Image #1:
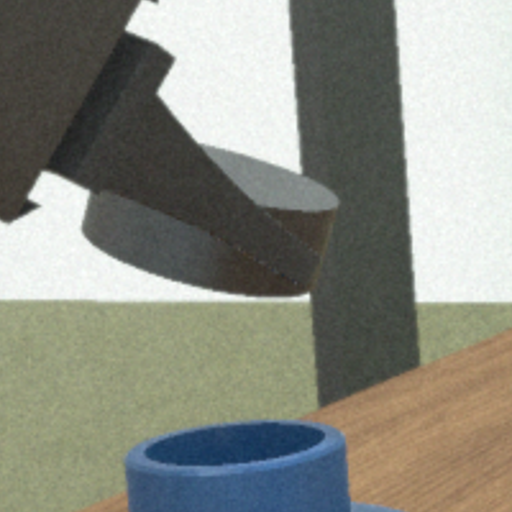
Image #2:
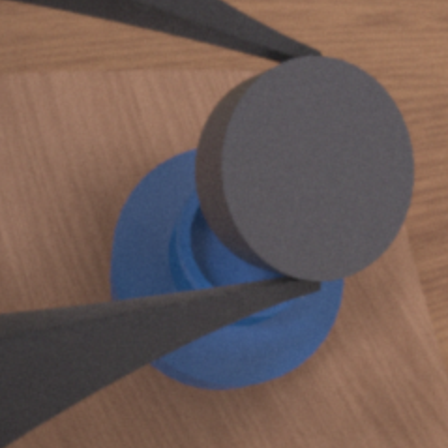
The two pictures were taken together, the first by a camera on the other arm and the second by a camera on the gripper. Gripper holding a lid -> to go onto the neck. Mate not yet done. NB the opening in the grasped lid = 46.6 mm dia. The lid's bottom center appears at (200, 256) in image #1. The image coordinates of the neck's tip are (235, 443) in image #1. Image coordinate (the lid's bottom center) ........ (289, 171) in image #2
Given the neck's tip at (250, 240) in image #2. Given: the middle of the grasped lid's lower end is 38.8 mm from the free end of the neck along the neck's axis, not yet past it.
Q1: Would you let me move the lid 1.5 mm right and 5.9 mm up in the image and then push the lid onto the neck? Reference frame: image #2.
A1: No. That move goes the wrong way. Swing the lid's rear end 12° left and 16° up in the image, pivoting on its bottom. Move the lid 1.5 mm right and 5.9 mm down in the image. Then slide it straight on.
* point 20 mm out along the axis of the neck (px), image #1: (227, 347)
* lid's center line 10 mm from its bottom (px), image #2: (308, 169)
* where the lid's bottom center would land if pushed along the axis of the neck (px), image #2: (249, 220)
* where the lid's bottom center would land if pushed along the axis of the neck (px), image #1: (215, 440)

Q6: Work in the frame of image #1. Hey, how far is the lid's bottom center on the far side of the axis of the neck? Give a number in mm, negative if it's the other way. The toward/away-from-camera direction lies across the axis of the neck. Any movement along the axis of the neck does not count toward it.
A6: 4.5

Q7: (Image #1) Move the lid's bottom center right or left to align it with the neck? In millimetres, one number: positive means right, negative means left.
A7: 4.1

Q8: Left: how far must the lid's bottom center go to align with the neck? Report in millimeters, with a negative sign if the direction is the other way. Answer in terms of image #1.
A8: -4.1

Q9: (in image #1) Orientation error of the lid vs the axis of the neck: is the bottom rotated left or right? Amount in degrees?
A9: 19° left
